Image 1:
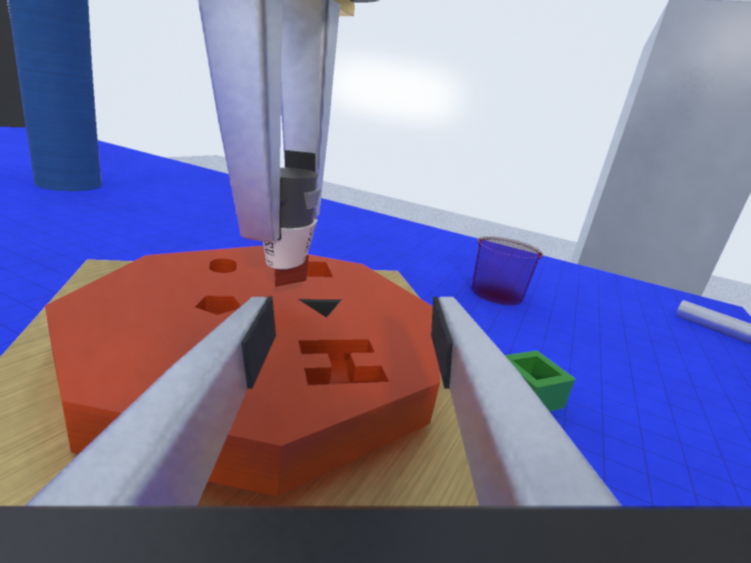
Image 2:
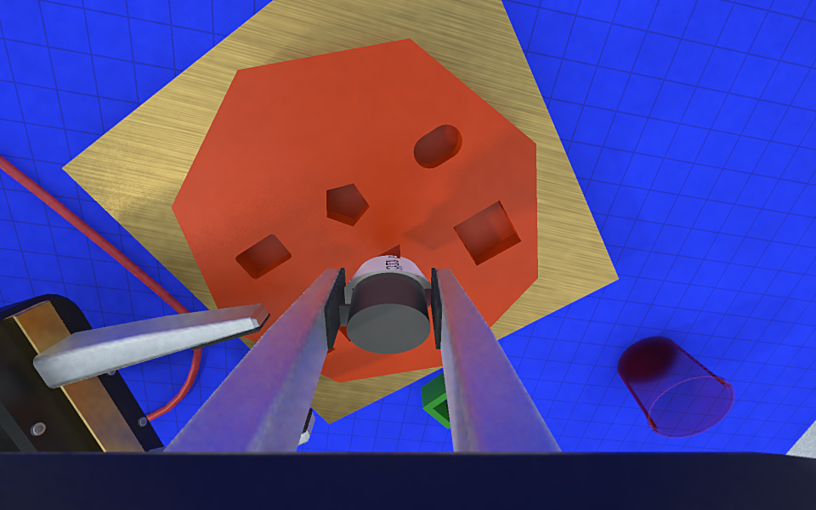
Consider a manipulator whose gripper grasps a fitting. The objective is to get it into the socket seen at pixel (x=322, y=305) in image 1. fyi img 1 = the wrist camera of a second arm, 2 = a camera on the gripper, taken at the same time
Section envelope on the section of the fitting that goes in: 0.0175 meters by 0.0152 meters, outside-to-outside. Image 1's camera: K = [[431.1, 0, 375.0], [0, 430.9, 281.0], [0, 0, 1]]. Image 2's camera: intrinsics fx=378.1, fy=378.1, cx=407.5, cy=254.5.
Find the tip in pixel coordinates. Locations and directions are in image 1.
x=285, y=280

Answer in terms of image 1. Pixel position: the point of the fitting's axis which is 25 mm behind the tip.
x=288, y=230

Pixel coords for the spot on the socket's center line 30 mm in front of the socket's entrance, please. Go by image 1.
x=328, y=247

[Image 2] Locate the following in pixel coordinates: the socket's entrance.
x=402, y=282

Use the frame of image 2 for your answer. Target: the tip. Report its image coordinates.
x=388, y=261

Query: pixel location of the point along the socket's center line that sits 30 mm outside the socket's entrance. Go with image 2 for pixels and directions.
x=404, y=317

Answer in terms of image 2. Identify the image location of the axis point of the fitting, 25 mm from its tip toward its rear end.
x=388, y=289

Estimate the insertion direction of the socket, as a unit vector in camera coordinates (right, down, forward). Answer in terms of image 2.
[-0.05, -0.43, 0.90]

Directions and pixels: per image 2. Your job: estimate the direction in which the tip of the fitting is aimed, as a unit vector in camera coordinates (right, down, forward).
[-0.05, -0.43, 0.90]

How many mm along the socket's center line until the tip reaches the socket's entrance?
11.3 mm

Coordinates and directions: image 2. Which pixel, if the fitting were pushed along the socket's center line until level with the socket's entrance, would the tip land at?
x=388, y=250

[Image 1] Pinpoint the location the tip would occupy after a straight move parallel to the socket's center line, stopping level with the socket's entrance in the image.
x=283, y=301

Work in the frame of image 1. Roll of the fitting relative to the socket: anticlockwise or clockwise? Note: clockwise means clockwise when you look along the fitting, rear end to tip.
clockwise

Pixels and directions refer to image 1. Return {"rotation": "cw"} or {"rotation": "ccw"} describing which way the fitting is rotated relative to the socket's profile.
{"rotation": "cw"}
